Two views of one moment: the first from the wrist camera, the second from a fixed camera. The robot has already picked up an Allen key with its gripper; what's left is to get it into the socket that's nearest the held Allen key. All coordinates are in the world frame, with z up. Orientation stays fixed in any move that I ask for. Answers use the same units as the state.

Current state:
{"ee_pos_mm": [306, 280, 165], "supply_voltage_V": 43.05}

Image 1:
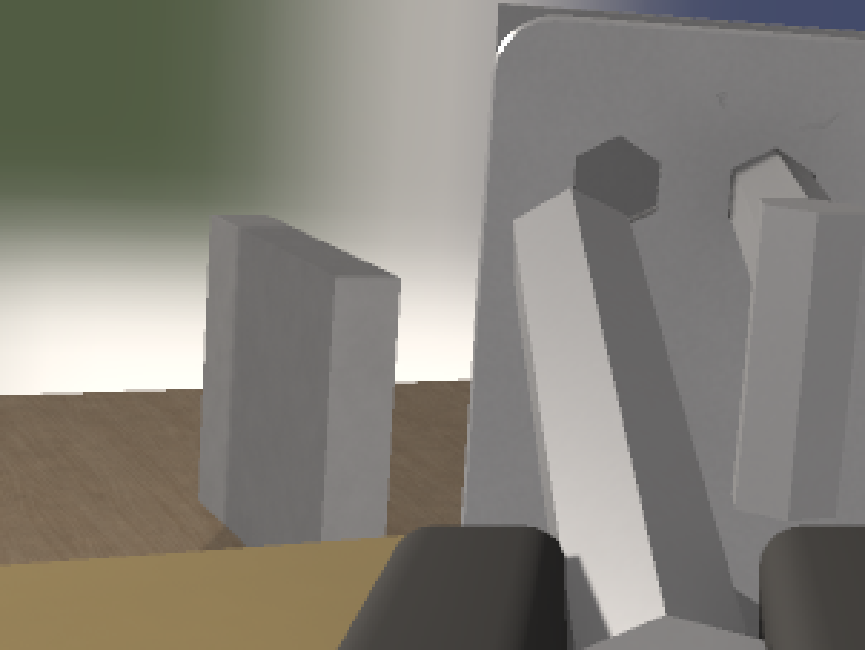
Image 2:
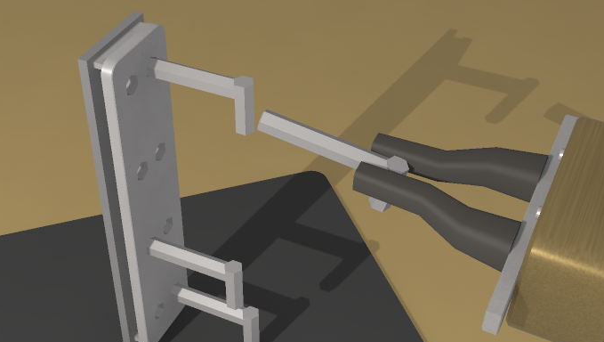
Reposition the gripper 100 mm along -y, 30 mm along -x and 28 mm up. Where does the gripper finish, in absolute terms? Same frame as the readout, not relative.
[276, 180, 193]
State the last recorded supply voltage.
43.05 V
